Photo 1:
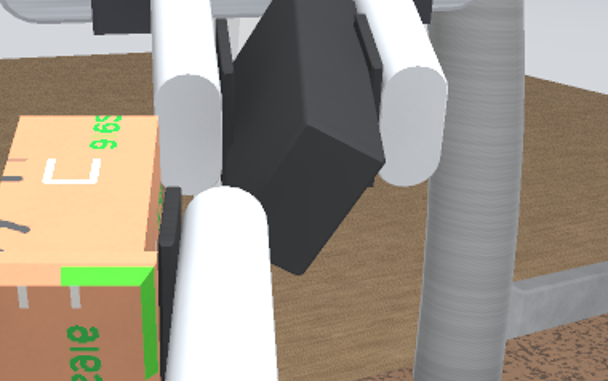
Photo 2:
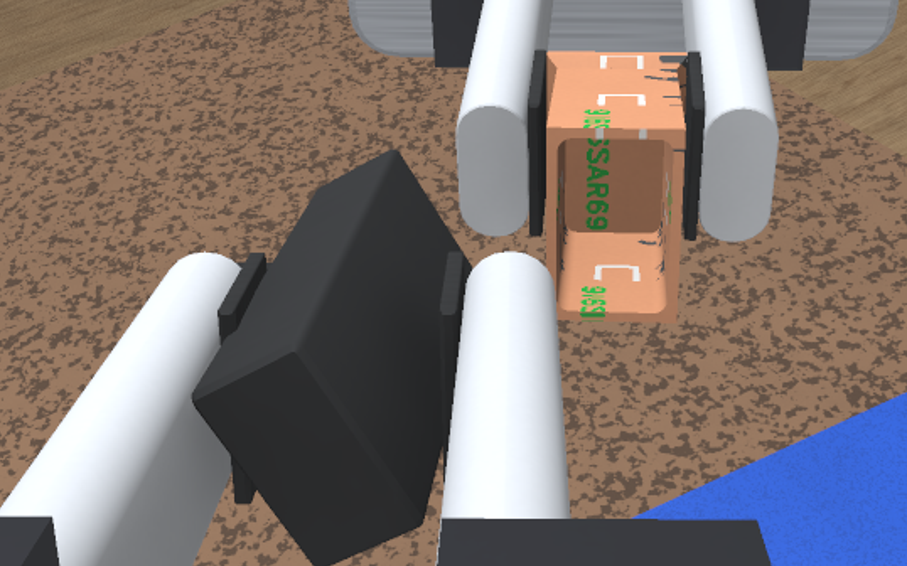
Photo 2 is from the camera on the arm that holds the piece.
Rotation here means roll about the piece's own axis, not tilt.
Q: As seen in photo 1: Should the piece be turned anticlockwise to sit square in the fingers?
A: Yes
